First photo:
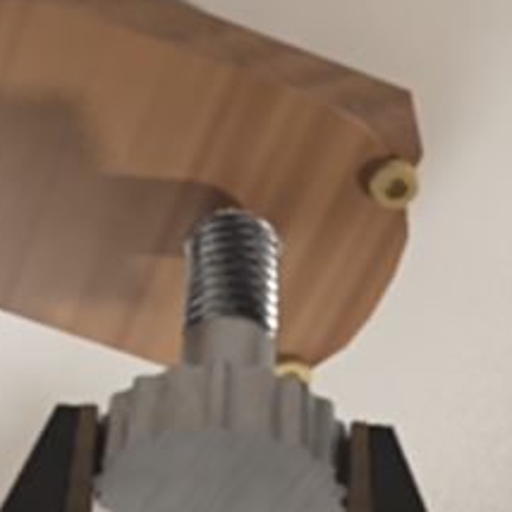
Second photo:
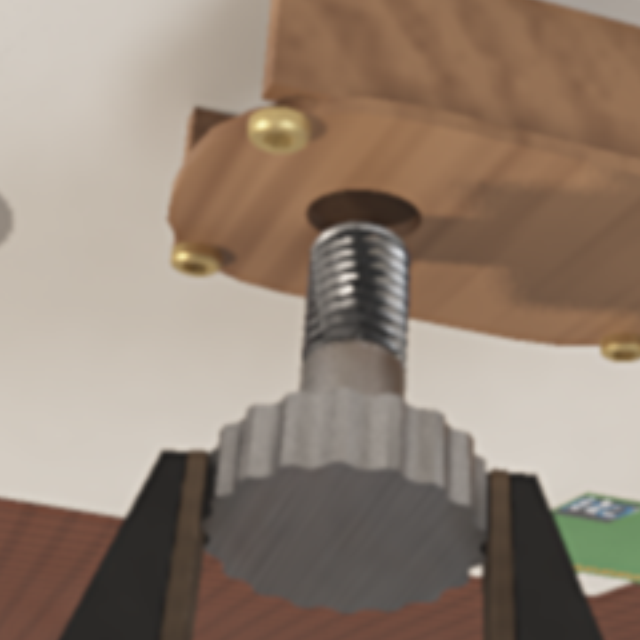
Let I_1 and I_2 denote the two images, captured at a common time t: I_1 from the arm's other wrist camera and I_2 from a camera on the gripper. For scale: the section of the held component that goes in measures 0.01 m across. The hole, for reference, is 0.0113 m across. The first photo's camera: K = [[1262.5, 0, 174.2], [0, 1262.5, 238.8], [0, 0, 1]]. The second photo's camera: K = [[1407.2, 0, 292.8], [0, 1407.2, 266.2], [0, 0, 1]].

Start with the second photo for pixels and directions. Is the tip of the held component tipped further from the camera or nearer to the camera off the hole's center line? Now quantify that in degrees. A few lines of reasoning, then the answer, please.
If it were straight, the held component would be seen about 64° from end-on
It's seen about 48° from end-on
Its tail end leans 64 - 48 = 16° nearer to the camera, so its tip points further from the camera
=> 16° further
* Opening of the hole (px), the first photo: (232, 252)
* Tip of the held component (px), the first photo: (234, 239)
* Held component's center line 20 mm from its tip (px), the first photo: (225, 387)
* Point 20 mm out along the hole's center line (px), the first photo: (226, 359)
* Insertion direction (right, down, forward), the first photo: [0.07, -0.53, 0.85]
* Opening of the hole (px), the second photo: (363, 217)
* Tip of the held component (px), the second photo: (360, 254)
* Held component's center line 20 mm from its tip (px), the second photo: (350, 420)
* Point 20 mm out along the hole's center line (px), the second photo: (352, 412)
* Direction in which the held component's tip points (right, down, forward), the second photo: [0.07, -0.74, 0.66]
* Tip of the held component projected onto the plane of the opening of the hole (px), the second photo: (361, 232)
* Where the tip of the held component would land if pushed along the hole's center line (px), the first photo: (234, 227)
